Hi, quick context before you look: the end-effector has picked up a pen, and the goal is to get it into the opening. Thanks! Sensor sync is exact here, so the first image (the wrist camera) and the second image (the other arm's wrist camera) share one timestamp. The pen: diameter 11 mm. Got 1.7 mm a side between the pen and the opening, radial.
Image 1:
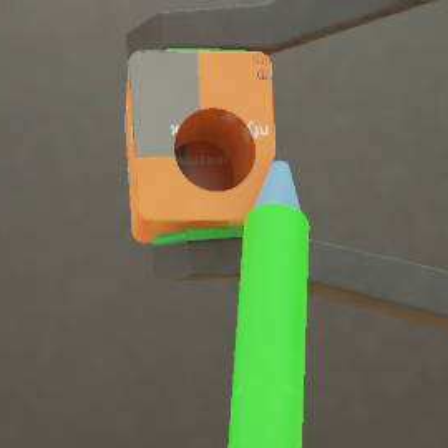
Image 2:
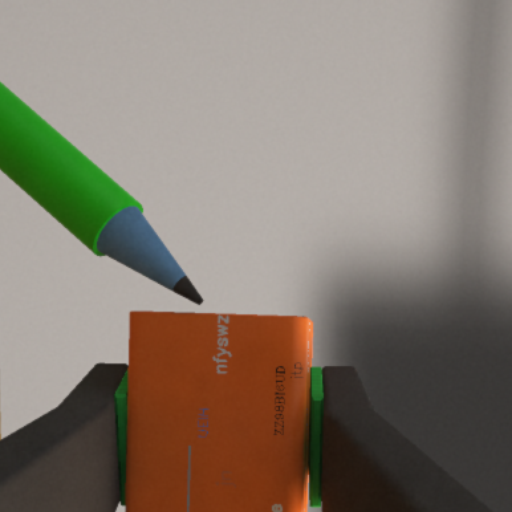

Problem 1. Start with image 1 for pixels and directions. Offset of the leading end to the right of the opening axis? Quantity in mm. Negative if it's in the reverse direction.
11.5
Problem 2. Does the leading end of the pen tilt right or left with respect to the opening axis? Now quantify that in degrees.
8° right
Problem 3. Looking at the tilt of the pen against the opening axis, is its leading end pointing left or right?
Right
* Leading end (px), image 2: (201, 302)
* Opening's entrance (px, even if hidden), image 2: (212, 315)
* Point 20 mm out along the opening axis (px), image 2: (215, 197)
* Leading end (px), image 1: (280, 149)
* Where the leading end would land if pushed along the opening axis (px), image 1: (279, 150)
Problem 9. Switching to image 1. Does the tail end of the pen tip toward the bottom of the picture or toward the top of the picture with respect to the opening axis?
Down
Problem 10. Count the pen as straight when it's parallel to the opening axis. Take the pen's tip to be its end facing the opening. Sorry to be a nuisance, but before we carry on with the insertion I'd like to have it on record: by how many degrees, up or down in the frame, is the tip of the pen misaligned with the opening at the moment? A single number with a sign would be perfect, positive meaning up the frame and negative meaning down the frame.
+51°
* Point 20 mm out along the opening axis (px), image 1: (225, 133)
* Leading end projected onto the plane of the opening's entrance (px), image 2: (200, 312)
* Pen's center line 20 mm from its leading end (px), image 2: (111, 223)
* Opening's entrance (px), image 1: (215, 150)
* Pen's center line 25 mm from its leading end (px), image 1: (275, 255)
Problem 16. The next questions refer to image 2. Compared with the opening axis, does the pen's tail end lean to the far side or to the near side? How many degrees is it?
24° to the far side
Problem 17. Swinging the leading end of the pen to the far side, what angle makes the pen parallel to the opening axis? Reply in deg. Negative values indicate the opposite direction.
24
